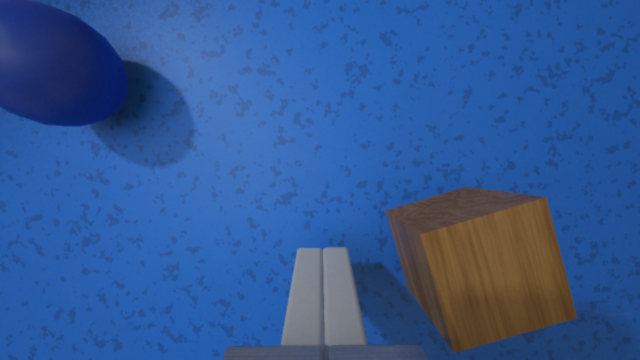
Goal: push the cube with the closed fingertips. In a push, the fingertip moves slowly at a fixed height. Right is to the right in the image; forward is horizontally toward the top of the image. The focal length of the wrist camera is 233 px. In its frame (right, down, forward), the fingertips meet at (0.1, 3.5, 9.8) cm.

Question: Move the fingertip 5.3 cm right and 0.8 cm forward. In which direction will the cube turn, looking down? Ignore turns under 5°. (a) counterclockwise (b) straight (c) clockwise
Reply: c

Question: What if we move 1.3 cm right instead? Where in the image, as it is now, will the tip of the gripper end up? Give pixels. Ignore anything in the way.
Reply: (354, 263)
